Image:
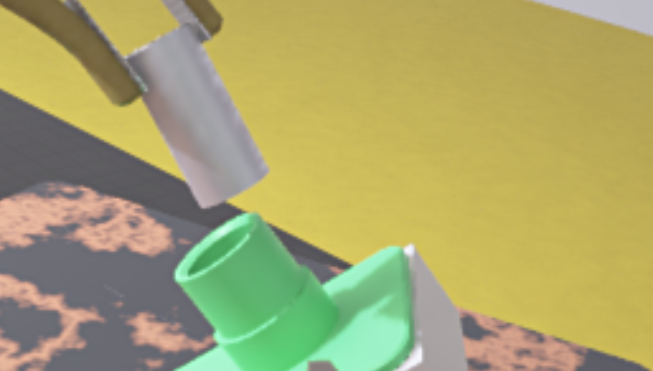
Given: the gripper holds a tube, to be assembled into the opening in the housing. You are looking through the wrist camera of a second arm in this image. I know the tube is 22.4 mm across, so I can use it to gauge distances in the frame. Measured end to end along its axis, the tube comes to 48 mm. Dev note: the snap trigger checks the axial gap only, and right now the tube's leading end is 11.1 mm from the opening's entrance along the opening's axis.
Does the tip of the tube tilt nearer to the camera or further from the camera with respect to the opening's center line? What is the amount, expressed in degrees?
3° nearer

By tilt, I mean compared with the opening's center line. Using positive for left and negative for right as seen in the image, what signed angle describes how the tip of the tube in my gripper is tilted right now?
9°

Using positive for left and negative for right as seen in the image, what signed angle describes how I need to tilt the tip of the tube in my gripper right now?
-9°

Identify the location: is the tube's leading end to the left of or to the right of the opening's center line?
right

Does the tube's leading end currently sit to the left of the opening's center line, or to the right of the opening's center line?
right

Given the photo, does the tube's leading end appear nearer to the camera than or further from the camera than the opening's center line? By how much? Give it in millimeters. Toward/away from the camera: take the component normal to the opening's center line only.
Can't tell exactly from this view: probably between 8.0 mm nearer and 5.0 mm further. A closer look or another angle would help.

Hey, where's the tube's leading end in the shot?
(235, 188)

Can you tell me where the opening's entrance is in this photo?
(217, 246)

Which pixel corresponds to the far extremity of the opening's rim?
(211, 237)

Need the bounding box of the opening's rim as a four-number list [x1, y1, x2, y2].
[184, 219, 250, 273]

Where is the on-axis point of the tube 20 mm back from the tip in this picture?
(202, 126)

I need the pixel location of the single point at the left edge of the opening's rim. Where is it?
(184, 271)

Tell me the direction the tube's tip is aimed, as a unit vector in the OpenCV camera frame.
[0.49, 0.87, 0.08]

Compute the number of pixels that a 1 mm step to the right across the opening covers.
3.4

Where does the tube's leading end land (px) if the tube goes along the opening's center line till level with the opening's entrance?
(257, 218)

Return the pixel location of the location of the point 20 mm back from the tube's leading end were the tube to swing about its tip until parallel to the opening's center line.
(193, 133)
